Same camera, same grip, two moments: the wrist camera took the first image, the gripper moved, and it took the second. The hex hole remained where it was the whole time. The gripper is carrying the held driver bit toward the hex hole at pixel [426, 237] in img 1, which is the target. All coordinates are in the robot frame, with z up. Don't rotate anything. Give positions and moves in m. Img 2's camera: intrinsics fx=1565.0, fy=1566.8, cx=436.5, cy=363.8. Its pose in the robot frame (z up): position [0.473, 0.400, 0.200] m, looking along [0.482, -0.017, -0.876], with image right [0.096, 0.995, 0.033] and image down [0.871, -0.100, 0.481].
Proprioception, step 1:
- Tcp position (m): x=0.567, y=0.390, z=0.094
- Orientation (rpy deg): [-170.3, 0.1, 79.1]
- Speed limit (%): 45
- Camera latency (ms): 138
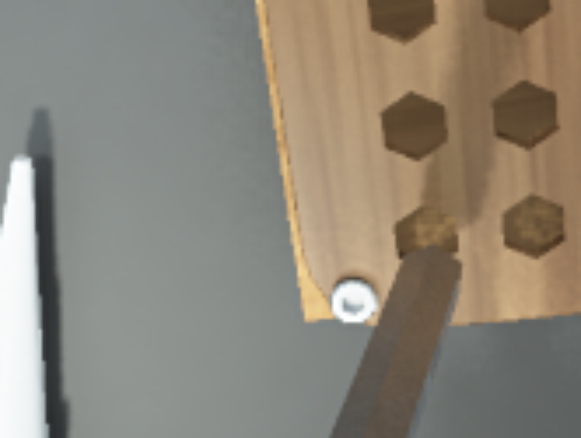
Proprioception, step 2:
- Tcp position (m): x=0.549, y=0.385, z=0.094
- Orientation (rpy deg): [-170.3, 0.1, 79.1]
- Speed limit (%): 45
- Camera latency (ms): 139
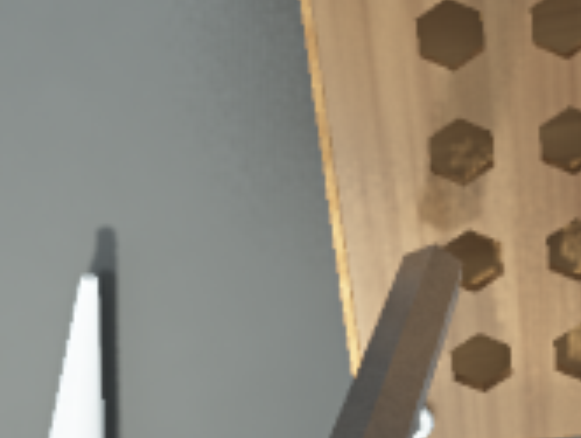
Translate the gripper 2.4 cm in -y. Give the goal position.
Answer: x=0.549, y=0.361, z=0.094
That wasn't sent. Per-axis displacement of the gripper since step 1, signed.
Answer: x=-0.018, y=-0.005, z=0.000
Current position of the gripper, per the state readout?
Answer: x=0.549, y=0.385, z=0.094
